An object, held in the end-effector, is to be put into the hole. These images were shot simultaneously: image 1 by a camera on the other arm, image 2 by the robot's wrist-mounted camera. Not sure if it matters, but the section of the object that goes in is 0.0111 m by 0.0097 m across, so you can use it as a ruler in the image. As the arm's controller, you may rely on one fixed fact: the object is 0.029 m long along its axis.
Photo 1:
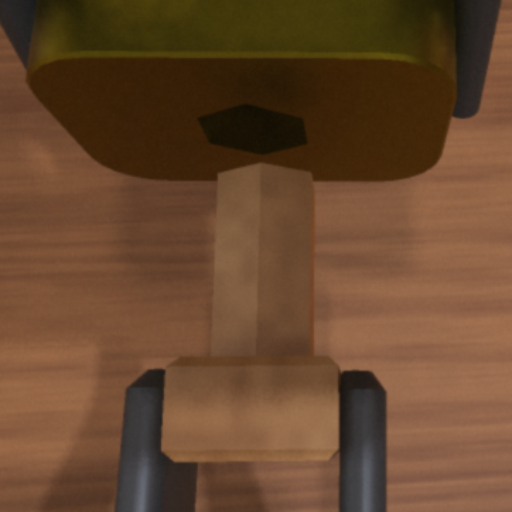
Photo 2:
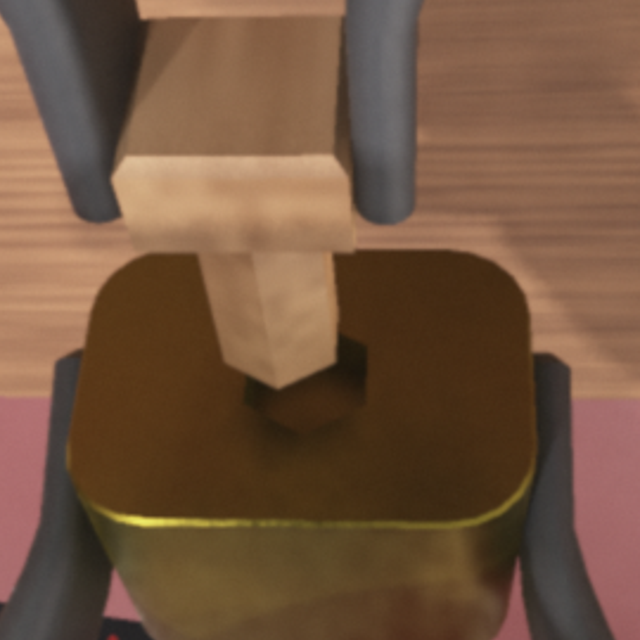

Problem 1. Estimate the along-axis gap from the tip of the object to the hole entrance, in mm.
5.9 mm
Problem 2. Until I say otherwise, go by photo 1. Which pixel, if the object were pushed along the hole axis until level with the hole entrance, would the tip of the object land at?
[270, 131]
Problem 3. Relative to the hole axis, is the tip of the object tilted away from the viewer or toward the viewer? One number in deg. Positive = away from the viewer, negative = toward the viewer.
-1
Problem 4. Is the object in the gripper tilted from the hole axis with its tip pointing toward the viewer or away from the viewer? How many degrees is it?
toward, 1°
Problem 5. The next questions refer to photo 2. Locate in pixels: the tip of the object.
[281, 336]
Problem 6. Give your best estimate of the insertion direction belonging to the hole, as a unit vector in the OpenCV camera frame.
[0.01, 0.50, 0.87]
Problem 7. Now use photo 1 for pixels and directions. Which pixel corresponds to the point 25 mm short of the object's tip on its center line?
[262, 420]
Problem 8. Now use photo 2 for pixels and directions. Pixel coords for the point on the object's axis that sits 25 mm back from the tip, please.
[244, 124]
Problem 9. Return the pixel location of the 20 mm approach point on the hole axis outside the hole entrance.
[287, 232]
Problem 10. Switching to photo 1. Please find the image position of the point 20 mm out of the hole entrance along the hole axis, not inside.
[245, 311]
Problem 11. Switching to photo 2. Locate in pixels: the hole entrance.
[306, 374]
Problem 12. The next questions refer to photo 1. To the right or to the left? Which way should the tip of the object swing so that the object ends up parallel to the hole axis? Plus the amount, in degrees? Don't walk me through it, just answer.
right, 1°
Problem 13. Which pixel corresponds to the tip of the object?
[268, 182]
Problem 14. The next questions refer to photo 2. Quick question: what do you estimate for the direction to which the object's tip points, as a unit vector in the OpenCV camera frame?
[0.03, 0.51, 0.86]
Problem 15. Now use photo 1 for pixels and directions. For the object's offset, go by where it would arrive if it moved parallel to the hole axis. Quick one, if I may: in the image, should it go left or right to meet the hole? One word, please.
left
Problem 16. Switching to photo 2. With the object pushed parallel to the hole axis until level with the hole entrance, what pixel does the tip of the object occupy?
[287, 373]
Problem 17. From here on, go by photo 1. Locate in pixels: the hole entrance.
[254, 131]
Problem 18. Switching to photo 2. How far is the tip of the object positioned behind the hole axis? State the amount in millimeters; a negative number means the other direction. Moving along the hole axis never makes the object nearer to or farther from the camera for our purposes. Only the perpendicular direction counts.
+0.4
